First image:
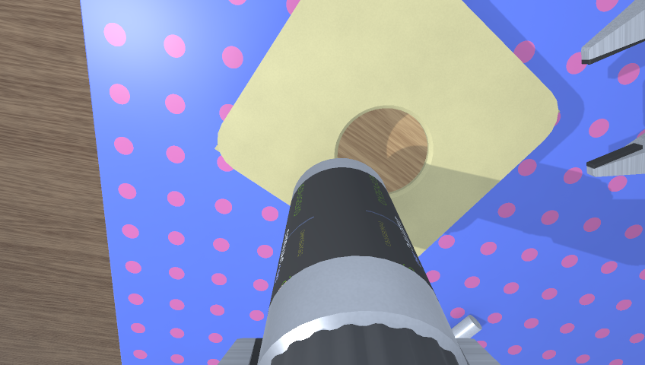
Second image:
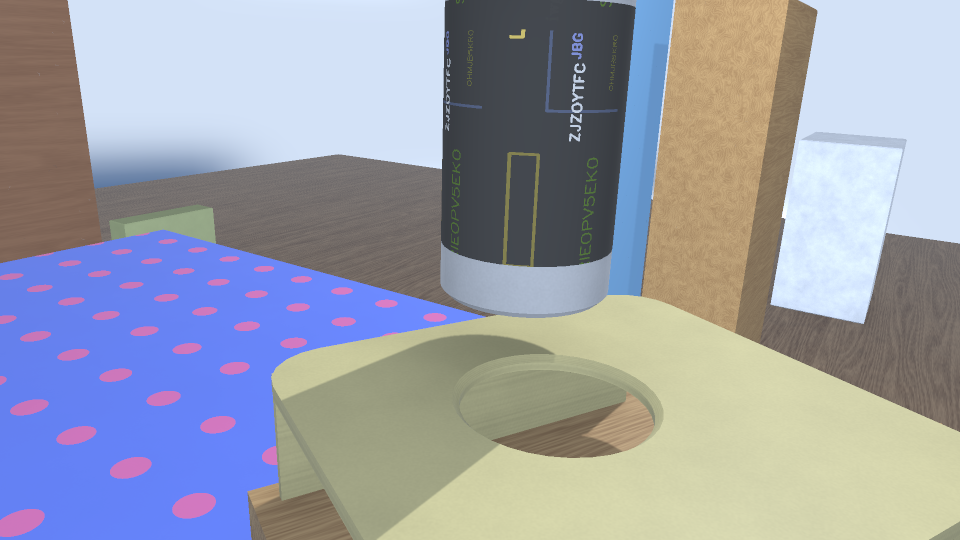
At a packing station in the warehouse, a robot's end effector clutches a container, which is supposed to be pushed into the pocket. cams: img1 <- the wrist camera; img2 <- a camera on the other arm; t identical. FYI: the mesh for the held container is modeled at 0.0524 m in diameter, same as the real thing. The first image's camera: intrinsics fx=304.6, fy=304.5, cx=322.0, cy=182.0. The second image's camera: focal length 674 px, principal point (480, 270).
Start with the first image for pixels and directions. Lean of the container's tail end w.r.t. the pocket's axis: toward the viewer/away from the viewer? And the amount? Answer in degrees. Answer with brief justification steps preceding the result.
If it were straight, the container would be seen about 27° from end-on
It's seen about 27° from end-on
Its tail end leans 27 - 27 = 0°
Answer: 0°
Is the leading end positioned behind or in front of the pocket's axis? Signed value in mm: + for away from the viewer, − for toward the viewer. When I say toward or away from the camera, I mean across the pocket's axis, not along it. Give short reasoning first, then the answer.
The first image: leading end at (339, 201), pocket at (383, 155)
The second image: leading end at (523, 289), pocket at (556, 398)
Let g be the gap along the axis, d the offset away from the first image's camera, and s the offset to the right in the first image
s ≈ -31.7 mm
In the first image it looks 10.0 mm out along the axis: 0.36 g + 0.9 d + 0.22 s = 10.0
In the second image it looks 32.7 mm out along the axis: 0.88 g - 0.04 d - 0.47 s = 32.7
Solving: g = 20.7 mm, d = 10.6 mm
Answer: 10.6
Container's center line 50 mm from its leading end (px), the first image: (345, 257)
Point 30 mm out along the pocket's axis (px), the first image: (394, 174)
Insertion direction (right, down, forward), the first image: [0.00, -0.40, 0.92]
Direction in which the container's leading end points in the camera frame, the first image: [0.00, -0.40, 0.92]
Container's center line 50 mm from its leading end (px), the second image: (532, 128)
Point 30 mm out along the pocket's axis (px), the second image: (564, 297)
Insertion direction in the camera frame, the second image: [-0.03, 0.95, 0.30]
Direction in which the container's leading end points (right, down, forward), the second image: [-0.03, 0.95, 0.30]
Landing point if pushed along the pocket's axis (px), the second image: (520, 349)
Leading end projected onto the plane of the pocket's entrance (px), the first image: (337, 186)
